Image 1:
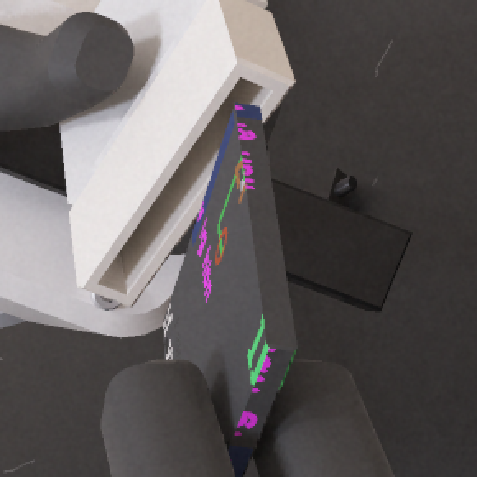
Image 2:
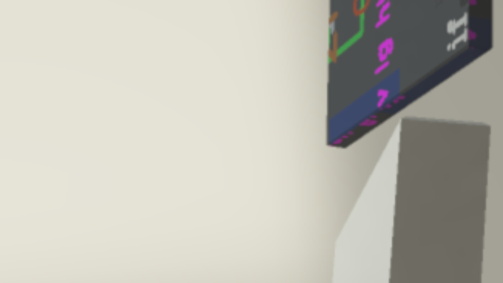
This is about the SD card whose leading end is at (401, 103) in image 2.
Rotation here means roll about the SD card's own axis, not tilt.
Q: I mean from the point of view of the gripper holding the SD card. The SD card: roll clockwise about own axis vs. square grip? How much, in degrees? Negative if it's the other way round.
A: +5
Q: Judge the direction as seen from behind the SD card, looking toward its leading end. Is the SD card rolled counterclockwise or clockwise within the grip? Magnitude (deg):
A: clockwise, 5°
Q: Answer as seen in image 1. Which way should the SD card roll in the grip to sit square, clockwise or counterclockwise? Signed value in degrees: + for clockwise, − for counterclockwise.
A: -5
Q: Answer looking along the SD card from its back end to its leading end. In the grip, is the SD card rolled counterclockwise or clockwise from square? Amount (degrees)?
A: clockwise, 5°
